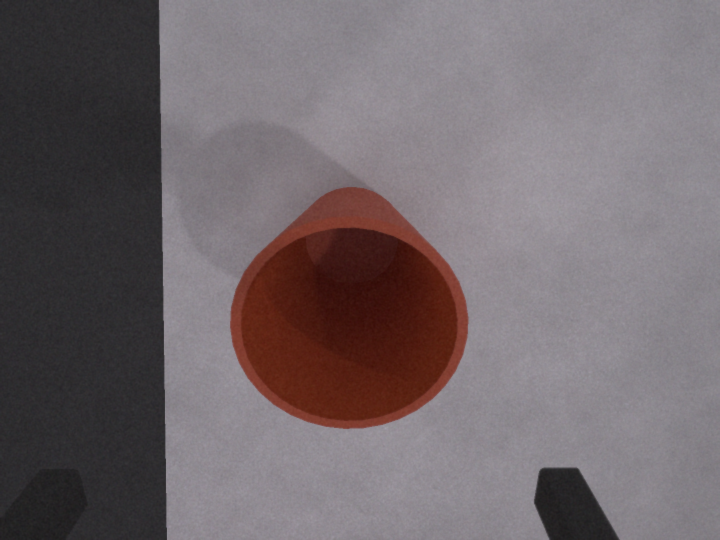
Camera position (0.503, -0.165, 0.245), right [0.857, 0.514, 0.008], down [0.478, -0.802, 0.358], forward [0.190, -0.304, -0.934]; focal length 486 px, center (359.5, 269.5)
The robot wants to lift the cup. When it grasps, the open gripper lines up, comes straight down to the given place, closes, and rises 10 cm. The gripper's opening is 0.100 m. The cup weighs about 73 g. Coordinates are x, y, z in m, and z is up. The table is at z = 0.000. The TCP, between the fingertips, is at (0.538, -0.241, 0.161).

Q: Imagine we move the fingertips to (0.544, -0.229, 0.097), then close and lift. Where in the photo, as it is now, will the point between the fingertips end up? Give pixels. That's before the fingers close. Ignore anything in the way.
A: (361, 322)

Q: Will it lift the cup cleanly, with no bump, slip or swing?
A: Yes

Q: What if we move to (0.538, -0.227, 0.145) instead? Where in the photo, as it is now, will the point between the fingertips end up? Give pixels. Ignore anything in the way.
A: (346, 393)

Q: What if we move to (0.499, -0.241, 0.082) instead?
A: (235, 273)
